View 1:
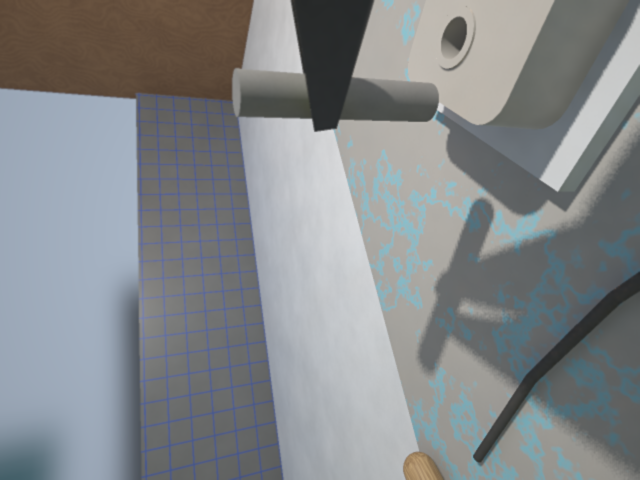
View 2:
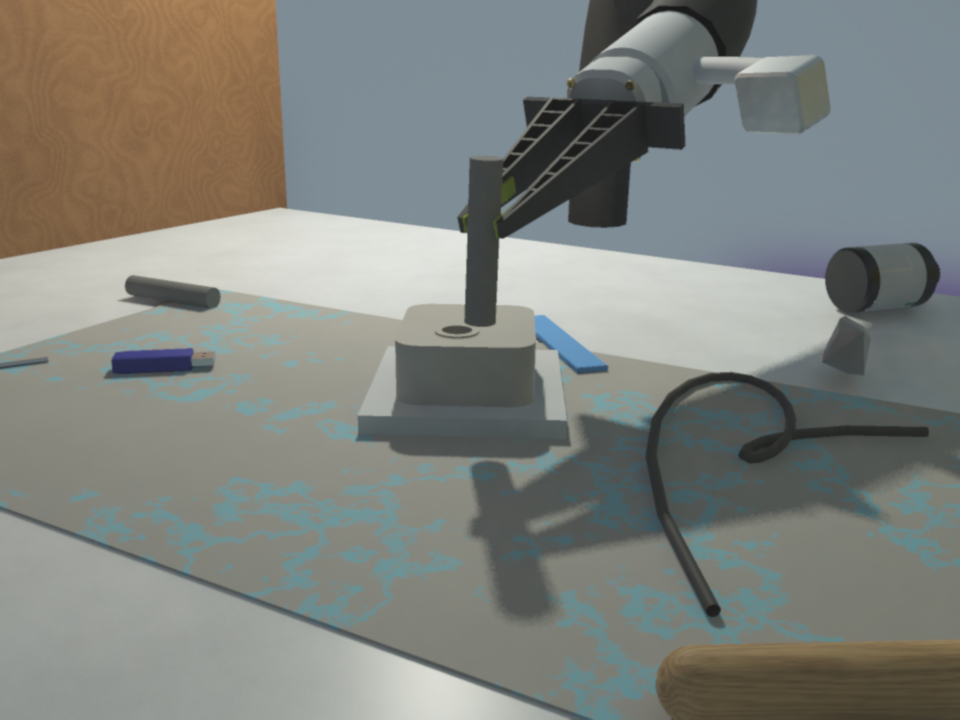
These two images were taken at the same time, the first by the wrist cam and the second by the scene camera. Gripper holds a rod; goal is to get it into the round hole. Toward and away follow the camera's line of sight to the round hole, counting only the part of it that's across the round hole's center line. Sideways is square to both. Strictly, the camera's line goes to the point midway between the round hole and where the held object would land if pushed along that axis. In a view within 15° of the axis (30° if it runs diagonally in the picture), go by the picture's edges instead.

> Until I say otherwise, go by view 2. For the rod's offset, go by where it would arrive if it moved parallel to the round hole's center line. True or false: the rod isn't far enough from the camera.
True
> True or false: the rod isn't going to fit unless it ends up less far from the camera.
False
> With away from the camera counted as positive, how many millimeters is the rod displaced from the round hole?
-22.7 mm
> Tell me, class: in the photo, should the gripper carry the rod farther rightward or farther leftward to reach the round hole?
It should carry it farther leftward.
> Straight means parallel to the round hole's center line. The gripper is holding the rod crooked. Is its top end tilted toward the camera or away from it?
toward
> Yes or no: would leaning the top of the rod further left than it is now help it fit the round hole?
yes
